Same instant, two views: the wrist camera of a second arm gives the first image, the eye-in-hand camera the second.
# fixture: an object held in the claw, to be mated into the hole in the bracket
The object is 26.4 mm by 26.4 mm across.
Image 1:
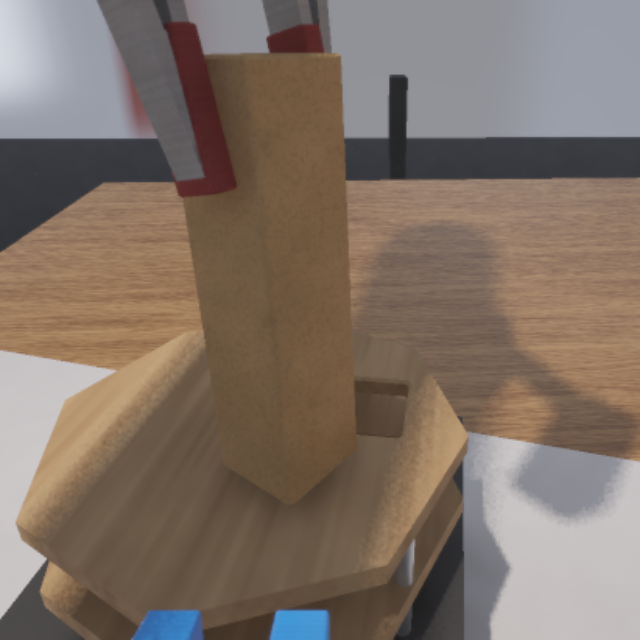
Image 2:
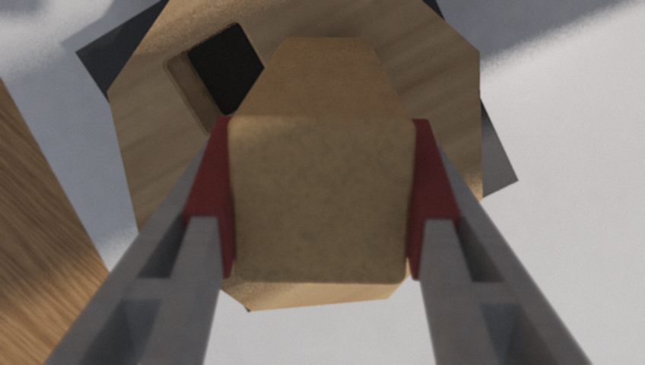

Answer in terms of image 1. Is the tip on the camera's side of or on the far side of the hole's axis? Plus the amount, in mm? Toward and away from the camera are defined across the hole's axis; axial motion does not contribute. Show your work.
Image 1: tip at [291, 456], hole at [363, 403]
Image 2: tip at [325, 80], hole at [222, 80]
Let g be the gap along the axis, d the offset away from image 1's camera, and s the offset to the right in image 1
s ≈ -21.7 mm
In image 1 it looks -13.6 mm out along the axis: 0.79 g + 0.61 d + 0.05 s = -13.6
In image 2 it looks -24.0 mm out along the axis: 0.22 g + 0.97 d + 0.04 s = -24.0
Solving: g = 3.1 mm, d = -24.6 mm
Answer: camera's side, 24.6 mm

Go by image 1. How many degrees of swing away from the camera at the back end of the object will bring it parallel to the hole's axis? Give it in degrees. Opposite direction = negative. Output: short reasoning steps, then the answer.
If it were straight, the object would be seen about 48° from end-on
It's seen about 50° from end-on
Its back end leans 50 - 48 = 2° away from the camera, so its tip points towards the camera
Answer: -2

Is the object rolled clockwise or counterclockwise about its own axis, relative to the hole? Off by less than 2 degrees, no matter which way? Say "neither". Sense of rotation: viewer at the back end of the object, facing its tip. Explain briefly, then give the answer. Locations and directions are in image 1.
Across its tip, its midline runs from [256, 484] to [322, 431]
Matched to the hole, that would run from [277, 490] to [303, 426]
So it's rolled about 29° clockwise
Answer: clockwise
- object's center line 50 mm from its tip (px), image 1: [275, 289]
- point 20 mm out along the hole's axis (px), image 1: [363, 350]
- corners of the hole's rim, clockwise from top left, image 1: [331, 375], [409, 382], [401, 436], [311, 428]
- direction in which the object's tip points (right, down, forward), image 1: [0.01, 0.93, 0.38]
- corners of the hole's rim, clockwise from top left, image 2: [162, 62], [236, 19], [281, 97], [208, 136]
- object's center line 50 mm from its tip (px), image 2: [324, 119]
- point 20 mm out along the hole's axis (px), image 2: [210, 90]
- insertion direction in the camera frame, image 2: [0.01, -0.32, 0.95]
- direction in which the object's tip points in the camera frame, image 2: [0.02, -0.35, 0.94]
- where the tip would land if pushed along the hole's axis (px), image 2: [325, 79]
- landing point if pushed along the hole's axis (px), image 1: [292, 464]

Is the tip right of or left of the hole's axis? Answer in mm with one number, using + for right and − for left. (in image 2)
32.6

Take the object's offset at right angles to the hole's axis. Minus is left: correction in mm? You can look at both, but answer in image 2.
-32.6 mm
